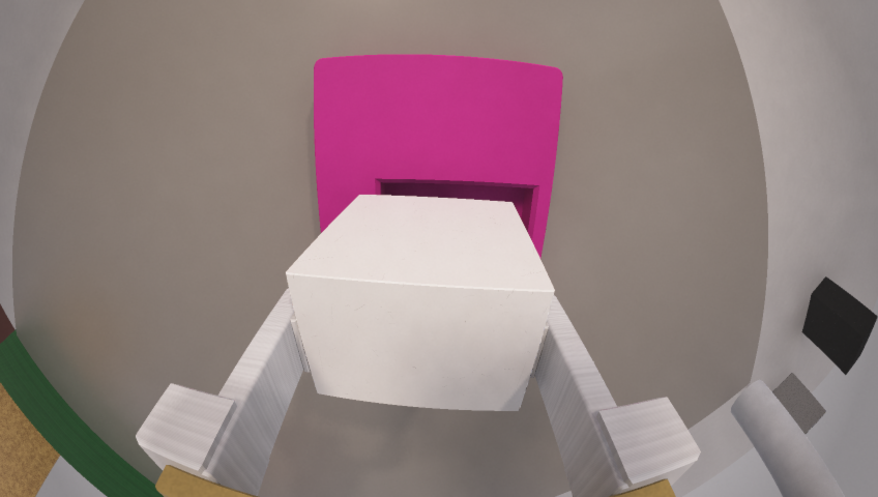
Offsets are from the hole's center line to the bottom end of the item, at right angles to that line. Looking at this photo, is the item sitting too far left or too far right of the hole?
It's sitting too far left.
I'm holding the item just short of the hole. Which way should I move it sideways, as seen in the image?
Right.
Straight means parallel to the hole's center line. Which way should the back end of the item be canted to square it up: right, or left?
It should be canted right.
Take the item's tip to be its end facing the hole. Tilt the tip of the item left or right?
Left
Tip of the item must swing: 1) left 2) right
1
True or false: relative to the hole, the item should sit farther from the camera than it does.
True
